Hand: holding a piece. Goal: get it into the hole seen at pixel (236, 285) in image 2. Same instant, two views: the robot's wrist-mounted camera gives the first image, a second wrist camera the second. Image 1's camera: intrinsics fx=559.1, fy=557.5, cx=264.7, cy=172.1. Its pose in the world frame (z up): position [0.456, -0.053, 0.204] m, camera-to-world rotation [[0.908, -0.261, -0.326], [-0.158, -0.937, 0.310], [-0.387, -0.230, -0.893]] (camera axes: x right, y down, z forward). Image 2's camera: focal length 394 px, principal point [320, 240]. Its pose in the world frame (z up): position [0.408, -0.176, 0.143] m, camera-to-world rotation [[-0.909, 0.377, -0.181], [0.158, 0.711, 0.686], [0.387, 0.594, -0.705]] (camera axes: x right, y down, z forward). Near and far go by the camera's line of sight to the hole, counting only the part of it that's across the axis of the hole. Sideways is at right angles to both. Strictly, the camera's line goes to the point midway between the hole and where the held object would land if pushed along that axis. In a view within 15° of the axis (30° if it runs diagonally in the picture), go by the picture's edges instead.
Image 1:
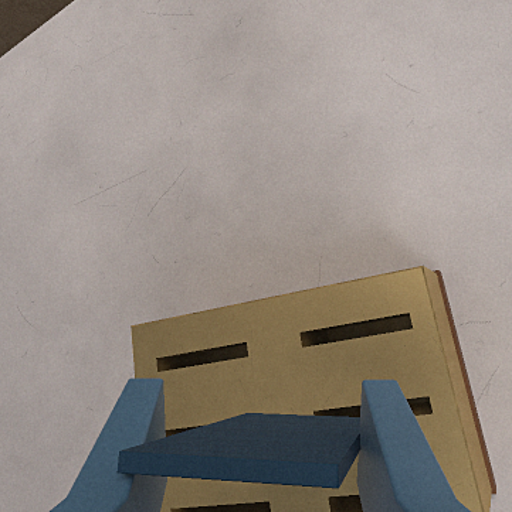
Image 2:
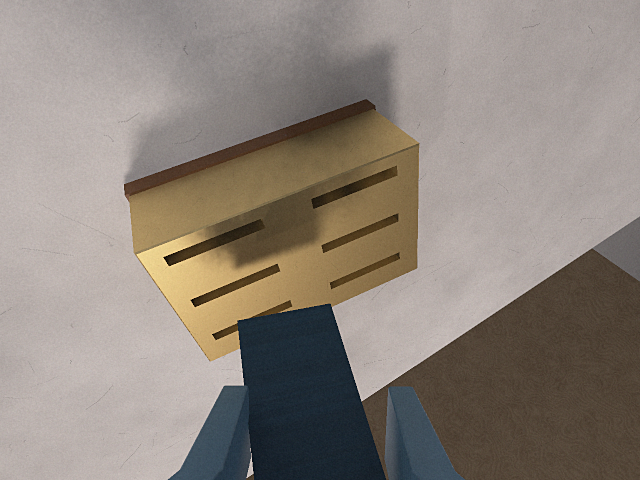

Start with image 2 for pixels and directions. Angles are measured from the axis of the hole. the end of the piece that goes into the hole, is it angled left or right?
right
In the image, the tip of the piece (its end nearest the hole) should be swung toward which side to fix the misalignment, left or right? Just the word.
left
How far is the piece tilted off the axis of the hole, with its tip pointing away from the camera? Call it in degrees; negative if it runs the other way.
-3
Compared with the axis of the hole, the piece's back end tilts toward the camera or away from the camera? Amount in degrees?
away, 3°
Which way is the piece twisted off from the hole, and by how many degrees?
Clockwise, 10°
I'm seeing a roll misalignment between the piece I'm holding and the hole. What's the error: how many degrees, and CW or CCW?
10° CW
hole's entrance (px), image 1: [370, 412]
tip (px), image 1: [307, 421]
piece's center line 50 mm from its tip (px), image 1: [259, 448]
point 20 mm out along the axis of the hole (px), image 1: [352, 425]
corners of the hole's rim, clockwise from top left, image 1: [313, 411], [429, 396], [433, 413], [316, 427]
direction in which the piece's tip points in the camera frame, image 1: [0.23, 0.32, 0.92]
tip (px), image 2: [284, 313]
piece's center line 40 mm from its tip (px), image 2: [310, 436]
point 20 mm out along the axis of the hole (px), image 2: [251, 326]
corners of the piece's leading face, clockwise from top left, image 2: [237, 320], [330, 302], [330, 307], [238, 325]
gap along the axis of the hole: 19.2 mm
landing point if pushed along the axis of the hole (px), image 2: [268, 276]
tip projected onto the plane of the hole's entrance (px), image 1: [329, 409]
